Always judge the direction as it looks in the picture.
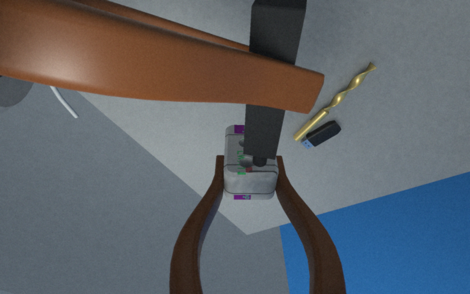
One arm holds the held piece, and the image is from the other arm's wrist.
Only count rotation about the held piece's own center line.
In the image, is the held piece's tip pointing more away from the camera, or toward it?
Away

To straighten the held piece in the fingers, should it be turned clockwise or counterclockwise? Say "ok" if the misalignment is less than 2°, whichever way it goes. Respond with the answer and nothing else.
Counterclockwise

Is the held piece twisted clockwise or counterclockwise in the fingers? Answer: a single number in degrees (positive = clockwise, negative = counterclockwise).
31.2
